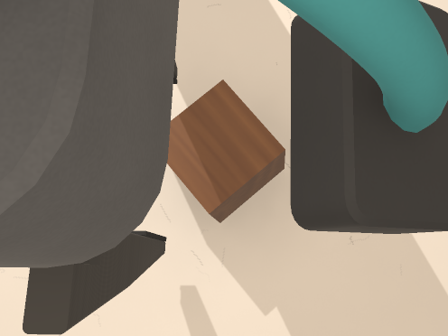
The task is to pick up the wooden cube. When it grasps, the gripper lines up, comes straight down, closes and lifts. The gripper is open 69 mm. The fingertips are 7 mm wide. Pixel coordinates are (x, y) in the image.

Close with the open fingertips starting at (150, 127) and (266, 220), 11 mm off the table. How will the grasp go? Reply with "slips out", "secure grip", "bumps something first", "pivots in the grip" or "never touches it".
secure grip
